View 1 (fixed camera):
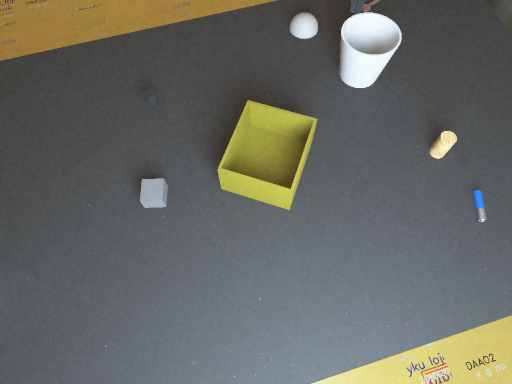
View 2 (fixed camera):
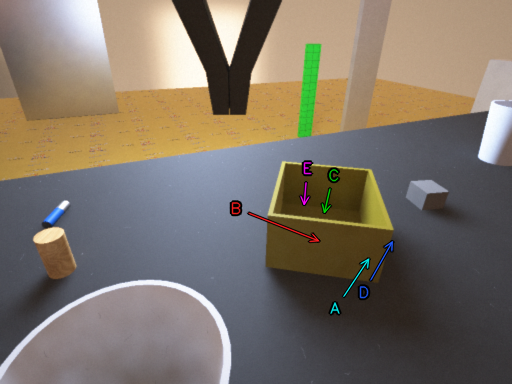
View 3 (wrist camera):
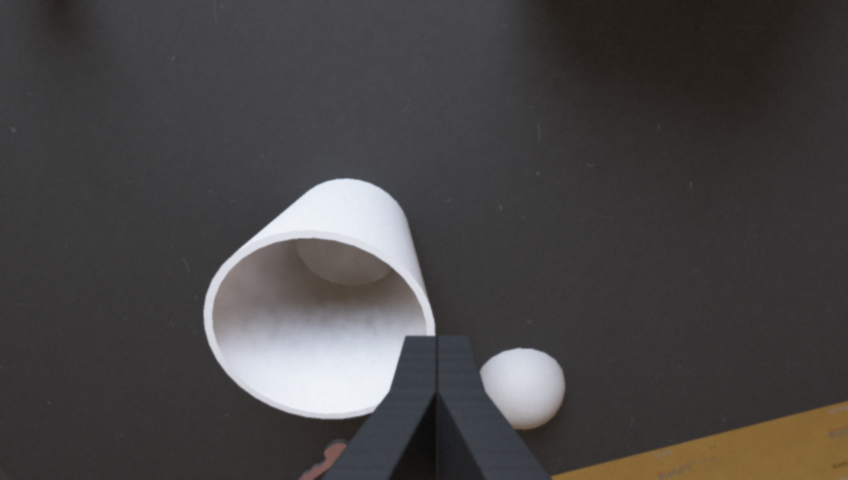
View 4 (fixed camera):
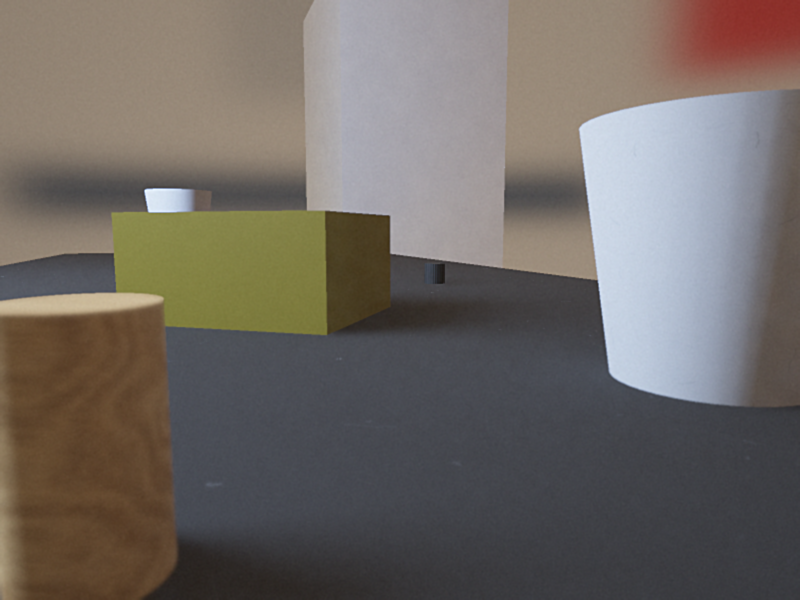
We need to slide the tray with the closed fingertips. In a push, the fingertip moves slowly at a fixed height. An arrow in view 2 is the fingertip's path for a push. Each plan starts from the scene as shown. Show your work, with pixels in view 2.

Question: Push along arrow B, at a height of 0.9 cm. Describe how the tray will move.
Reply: Center of mass: (322, 218)
Path: (248, 213) to (318, 240)
Looking along the push, its line passes 2.1 cm right of the center of mass.
Pushing on the right turns it counterclockwise.
Answer: It slides, and turns counterclockwise by about 20° (seen from above).

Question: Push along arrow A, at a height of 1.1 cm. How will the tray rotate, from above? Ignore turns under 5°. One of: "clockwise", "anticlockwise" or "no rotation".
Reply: Center of mass: (322, 218)
Path: (343, 296) to (368, 259)
Looking along the push, its line passes 5.8 cm right of the center of mass.
Pushing on the right turns it counterclockwise.
Answer: anticlockwise
